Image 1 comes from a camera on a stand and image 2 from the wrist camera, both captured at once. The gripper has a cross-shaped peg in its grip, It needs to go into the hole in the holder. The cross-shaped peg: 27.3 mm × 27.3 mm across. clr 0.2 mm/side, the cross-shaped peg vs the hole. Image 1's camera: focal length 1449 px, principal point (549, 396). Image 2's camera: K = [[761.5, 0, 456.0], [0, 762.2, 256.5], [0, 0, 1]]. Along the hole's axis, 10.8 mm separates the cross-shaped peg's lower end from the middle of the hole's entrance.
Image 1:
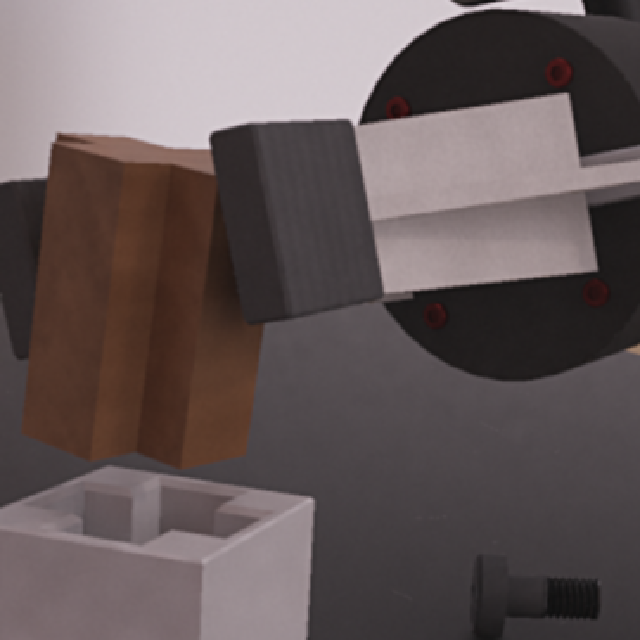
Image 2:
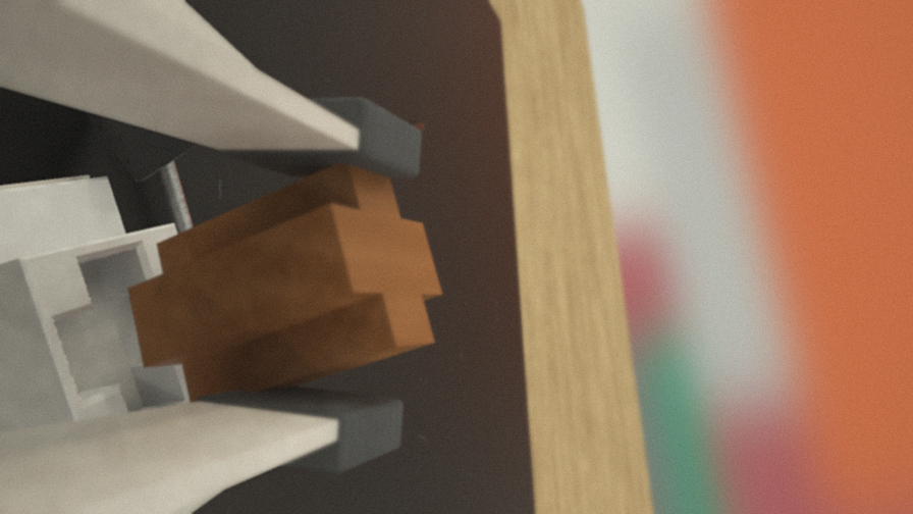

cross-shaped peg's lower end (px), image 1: (136, 432)
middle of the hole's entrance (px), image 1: (150, 508)
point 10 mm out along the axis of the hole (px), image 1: (152, 436)
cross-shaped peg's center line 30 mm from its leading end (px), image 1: (163, 208)
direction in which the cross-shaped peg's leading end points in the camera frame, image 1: [-0.18, 0.96, 0.23]
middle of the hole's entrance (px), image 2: (139, 334)
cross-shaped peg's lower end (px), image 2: (201, 325)
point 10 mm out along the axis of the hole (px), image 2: (186, 323)
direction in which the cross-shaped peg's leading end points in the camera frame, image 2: [-0.88, 0.32, 0.36]
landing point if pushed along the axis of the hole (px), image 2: (151, 336)
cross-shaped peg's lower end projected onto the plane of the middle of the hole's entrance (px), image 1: (133, 511)

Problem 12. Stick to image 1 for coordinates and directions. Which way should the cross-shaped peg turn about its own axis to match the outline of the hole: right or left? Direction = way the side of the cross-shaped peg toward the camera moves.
right

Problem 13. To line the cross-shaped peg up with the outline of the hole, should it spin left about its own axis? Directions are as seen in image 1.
no

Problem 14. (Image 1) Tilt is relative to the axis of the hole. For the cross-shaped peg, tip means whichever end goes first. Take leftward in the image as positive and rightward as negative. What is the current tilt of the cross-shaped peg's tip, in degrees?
5°

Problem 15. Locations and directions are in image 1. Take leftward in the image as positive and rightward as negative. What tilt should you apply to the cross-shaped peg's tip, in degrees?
-5°

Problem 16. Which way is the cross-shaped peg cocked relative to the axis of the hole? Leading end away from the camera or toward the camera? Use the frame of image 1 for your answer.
away

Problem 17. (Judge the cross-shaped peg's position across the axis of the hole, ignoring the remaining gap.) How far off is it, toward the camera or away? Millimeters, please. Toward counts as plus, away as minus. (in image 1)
+1.4 mm

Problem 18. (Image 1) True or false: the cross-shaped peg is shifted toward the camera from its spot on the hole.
True

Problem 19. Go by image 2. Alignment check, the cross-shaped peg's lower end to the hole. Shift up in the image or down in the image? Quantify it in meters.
up, 0.0009 m
